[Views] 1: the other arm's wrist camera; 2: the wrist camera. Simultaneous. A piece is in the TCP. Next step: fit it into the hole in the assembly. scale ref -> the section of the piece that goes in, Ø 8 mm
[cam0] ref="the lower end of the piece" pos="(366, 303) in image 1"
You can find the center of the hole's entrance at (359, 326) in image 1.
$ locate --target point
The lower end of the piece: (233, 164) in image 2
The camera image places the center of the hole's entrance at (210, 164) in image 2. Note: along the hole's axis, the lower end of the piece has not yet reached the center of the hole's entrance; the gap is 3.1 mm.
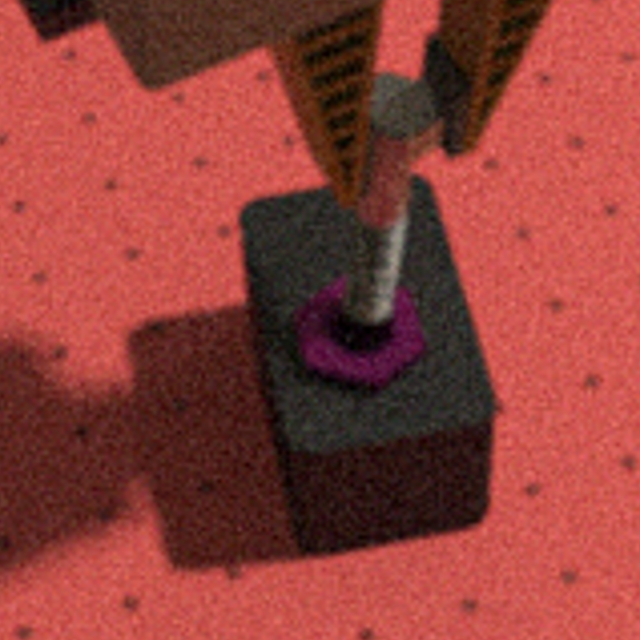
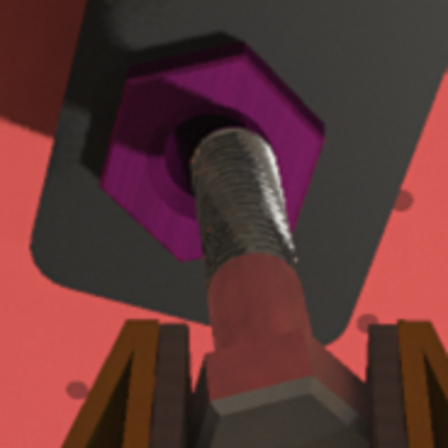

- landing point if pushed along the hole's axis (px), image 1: (367, 314)
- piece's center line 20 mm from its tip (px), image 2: (250, 269)
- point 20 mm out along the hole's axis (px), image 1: (357, 250)
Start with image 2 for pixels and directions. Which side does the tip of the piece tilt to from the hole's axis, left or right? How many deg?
6° left
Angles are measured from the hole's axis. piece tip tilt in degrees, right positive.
-6
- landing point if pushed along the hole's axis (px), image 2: (233, 151)
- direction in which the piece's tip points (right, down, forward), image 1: [-0.10, 0.62, 0.78]
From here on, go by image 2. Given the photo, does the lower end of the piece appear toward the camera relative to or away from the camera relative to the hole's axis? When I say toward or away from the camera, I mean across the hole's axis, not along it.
toward
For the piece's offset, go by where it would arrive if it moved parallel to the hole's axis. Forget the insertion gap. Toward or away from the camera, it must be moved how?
Away from the camera
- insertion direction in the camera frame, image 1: [0.00, 0.61, 0.79]
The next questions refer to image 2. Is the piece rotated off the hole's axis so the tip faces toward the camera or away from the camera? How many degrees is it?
1° toward
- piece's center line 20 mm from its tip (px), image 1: (378, 225)
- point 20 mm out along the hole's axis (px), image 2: (203, 261)
